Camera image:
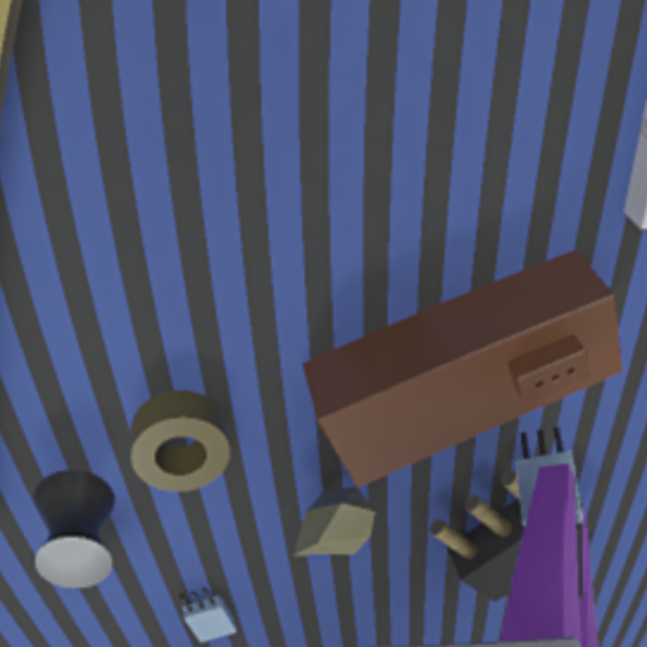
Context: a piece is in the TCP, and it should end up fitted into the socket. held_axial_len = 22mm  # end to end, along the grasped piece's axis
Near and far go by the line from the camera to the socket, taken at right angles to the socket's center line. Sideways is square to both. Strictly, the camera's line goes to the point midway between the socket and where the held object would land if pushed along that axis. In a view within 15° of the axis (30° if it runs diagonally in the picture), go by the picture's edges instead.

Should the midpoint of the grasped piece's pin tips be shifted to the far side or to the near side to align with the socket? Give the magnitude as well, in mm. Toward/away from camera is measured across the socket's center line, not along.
near side, 7.8 mm
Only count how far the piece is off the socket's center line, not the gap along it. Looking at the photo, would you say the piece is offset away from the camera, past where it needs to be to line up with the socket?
Yes
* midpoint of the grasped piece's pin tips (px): (539, 431)
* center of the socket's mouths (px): (555, 378)
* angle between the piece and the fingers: 9°
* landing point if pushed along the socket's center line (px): (533, 420)
